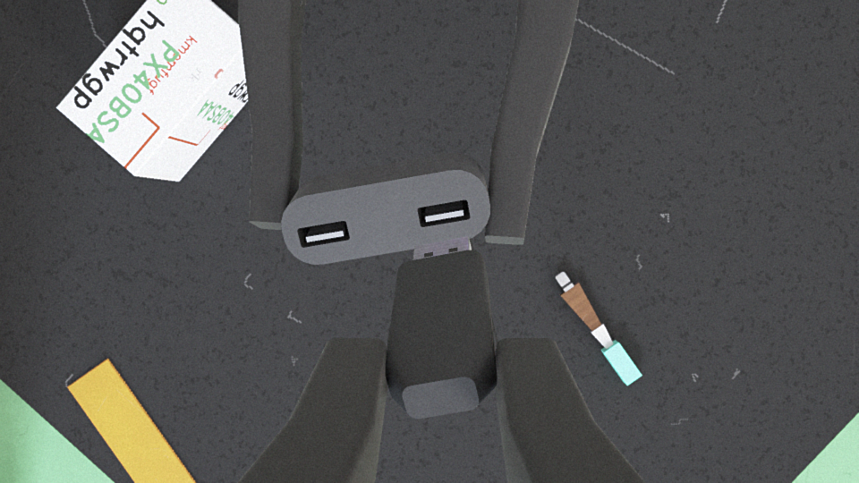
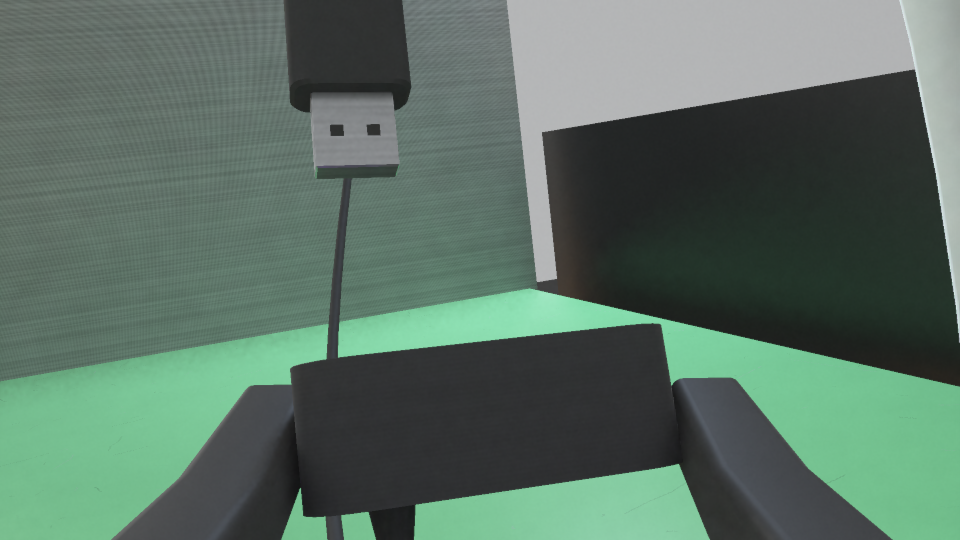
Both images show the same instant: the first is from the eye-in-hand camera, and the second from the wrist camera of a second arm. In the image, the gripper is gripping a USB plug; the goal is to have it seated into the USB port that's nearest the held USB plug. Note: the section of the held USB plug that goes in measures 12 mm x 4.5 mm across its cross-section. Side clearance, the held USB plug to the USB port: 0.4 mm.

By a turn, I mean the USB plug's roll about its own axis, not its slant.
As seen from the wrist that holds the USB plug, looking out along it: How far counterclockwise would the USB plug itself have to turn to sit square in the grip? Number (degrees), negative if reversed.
-12

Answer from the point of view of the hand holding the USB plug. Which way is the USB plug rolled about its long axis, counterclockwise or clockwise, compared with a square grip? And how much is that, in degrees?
counterclockwise, 12°
